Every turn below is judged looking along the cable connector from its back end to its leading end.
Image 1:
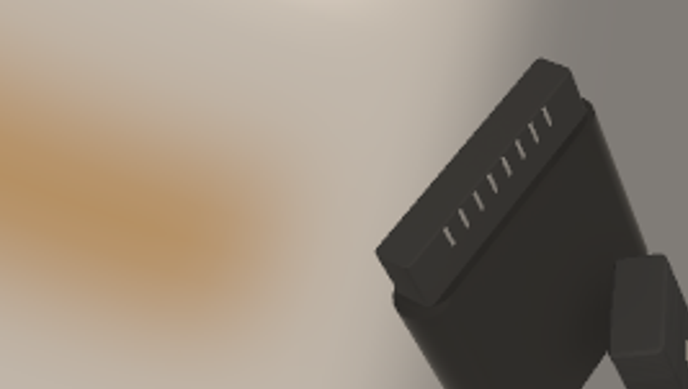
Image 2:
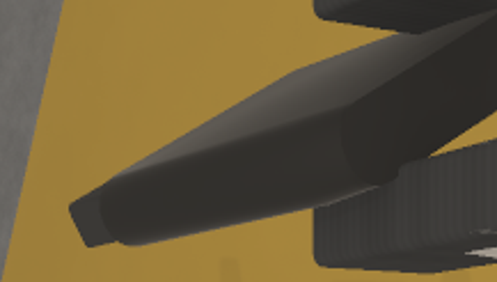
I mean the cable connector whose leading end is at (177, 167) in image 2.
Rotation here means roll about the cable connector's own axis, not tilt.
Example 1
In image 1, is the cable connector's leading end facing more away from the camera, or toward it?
Toward
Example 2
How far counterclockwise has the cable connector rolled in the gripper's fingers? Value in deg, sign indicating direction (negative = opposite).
+30.7
